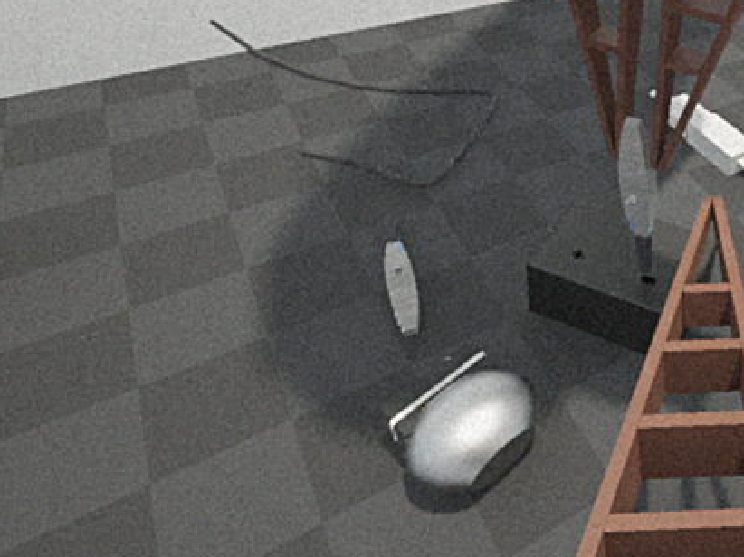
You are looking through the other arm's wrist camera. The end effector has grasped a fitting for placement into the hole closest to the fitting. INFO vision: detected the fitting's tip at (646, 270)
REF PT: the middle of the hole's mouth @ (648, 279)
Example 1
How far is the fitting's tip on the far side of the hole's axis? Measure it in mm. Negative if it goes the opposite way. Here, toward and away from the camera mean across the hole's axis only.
0.7

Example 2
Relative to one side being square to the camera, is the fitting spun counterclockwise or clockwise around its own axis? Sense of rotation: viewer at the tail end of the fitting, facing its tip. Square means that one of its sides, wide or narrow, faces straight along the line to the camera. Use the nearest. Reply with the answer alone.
Clockwise

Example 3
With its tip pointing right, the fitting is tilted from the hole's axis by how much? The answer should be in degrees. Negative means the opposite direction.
8

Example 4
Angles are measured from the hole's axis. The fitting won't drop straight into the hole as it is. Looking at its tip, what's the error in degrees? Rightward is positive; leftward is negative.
+8°

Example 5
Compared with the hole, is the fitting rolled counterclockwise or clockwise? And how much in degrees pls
Unclear from this view: probably between 7 degrees clockwise and 31 degrees counterclockwise. A closer look or another angle would help.

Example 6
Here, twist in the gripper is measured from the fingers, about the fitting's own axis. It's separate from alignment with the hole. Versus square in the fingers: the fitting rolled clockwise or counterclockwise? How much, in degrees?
Hard to tell from this view: somewhere between 18 degrees clockwise and 20 degrees counterclockwise. I'd look again from closer, or from another side.

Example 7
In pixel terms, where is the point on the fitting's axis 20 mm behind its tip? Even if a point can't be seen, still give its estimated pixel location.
(641, 215)

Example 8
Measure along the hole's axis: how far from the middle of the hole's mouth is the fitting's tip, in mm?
3.0 mm

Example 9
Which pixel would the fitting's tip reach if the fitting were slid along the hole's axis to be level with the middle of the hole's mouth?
(645, 277)

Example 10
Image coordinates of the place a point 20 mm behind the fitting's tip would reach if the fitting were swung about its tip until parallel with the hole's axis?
(651, 215)
